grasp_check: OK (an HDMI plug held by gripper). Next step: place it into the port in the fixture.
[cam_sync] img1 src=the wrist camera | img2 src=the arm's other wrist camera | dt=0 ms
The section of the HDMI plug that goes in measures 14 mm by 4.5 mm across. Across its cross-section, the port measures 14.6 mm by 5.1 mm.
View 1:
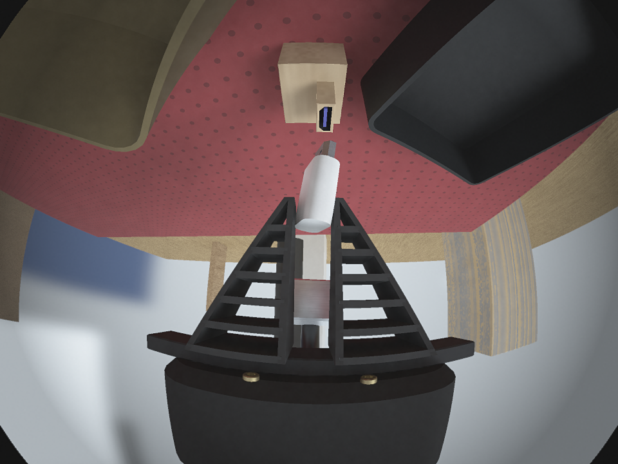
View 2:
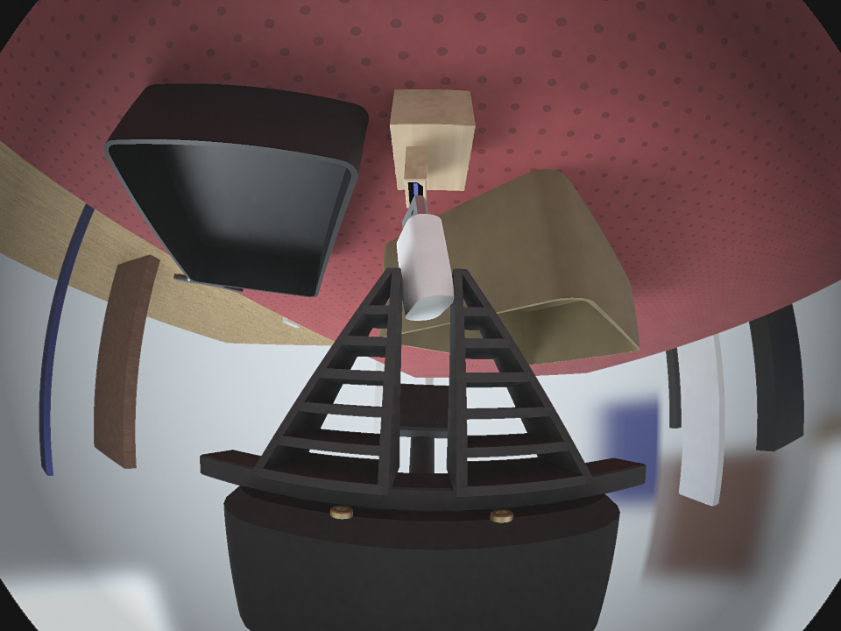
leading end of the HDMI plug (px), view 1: (324, 148)
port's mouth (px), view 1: (325, 119)
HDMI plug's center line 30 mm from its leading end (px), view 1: (313, 215)
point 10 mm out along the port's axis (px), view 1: (325, 136)
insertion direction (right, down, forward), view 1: [0.03, -0.95, 0.31]
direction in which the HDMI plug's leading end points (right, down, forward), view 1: [0.17, -0.96, 0.24]
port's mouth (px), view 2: (415, 195)
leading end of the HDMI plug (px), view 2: (414, 209)
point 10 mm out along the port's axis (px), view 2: (415, 218)
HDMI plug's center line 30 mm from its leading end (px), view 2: (427, 295)
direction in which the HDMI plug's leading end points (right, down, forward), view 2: [-0.12, -0.94, 0.33]
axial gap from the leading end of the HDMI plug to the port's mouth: 11.1 mm
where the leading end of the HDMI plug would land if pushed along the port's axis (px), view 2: (415, 183)
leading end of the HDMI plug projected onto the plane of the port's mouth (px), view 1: (324, 130)
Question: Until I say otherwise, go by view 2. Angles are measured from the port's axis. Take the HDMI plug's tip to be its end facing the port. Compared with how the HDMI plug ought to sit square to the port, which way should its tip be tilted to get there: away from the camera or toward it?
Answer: Toward it
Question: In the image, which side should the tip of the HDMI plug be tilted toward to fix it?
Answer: Right
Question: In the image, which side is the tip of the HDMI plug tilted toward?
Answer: Left
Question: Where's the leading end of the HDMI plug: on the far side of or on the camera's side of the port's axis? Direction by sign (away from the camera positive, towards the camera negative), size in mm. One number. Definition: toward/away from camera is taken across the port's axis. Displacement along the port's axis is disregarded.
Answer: -6.8
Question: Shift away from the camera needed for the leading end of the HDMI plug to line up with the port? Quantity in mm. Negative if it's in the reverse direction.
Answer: 6.8
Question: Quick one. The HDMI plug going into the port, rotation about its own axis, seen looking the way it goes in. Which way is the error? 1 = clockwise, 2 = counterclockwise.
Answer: 1
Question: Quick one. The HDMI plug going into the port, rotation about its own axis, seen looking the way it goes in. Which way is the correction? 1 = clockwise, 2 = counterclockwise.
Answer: 2
